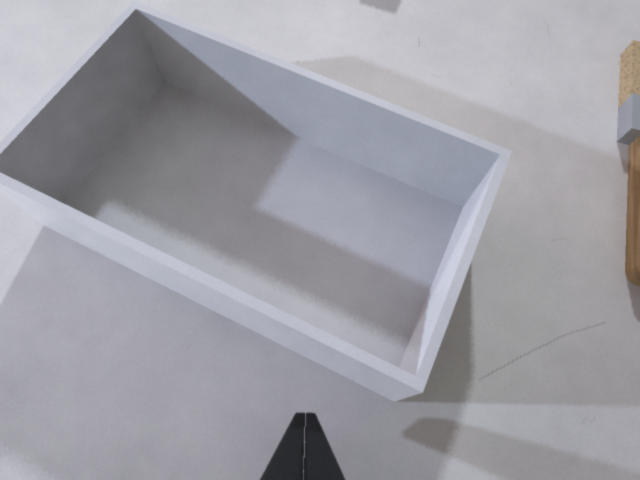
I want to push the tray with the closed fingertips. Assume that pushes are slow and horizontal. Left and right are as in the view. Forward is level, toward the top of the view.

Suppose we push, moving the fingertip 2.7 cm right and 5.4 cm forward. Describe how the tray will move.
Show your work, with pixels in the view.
The push goes from (305, 420) to (368, 288).
In the view, it goes mostly up.
The center of mass is at (259, 199). Projected to the push's height, it's at (258, 195).
The push's line passes right of the center of mass.
Pushing up, right of the center of mass, turns it counterclockwise.
Answer: It slides, and turns counterclockwise by about 15° (seen from above).

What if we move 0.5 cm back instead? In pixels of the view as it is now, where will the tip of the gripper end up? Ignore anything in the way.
(305, 433)

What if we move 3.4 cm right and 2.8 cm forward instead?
(386, 349)

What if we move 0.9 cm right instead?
(328, 420)

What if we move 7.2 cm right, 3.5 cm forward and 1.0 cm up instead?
(482, 327)

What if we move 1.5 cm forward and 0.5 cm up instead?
(305, 380)
